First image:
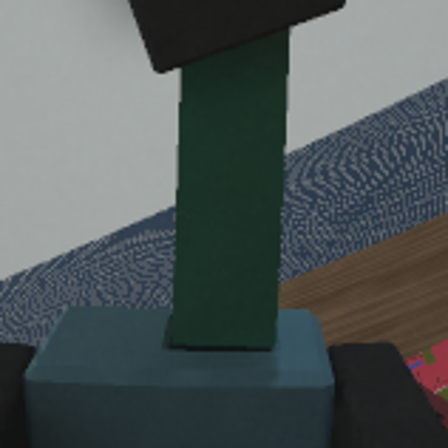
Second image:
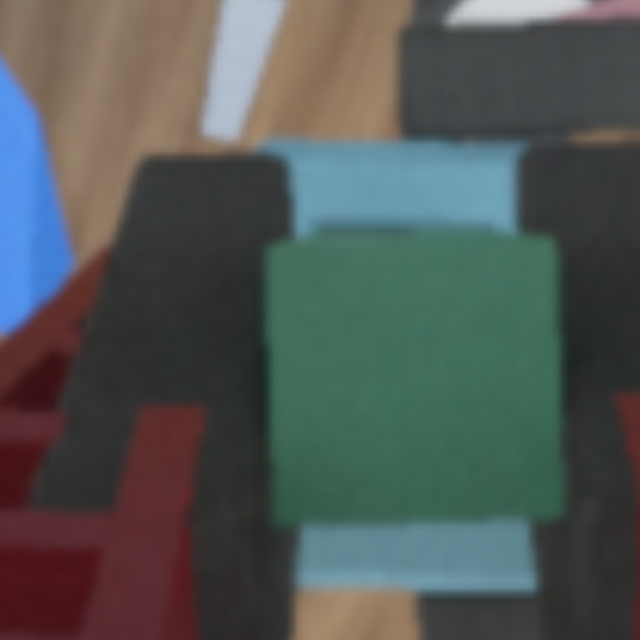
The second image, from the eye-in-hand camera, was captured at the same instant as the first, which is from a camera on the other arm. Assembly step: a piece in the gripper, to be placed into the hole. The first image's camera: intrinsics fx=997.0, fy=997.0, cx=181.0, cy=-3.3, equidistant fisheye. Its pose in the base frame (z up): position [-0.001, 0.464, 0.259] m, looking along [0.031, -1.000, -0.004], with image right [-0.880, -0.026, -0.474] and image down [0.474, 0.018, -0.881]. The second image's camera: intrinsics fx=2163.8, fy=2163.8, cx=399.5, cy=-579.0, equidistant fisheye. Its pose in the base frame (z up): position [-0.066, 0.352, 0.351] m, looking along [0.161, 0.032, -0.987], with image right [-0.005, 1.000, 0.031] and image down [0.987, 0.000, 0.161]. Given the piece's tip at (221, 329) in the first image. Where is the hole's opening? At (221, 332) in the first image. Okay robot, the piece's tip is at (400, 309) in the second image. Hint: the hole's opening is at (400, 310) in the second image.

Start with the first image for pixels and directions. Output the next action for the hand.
Turn the piece 3° clockwise, as seen from its tail end. Then push it straight in.

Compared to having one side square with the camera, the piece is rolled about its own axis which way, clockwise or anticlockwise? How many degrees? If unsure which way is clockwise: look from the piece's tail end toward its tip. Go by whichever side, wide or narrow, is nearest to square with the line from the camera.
anticlockwise, 3°
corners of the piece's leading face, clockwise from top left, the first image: (173, 313), (267, 315), (275, 347), (171, 344)
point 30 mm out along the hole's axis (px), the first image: (222, 70)
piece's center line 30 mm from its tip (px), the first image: (232, 67)
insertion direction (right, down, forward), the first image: [0.00, 1.00, -0.01]
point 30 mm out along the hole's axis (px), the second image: (400, 351)
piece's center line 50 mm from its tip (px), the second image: (410, 358)
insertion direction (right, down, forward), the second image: [0.00, 0.33, 0.95]
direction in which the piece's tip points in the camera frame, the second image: [-0.01, 0.36, 0.93]
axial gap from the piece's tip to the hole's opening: 0.0004 m
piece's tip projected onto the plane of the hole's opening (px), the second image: (400, 309)
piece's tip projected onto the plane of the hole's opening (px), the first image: (221, 332)
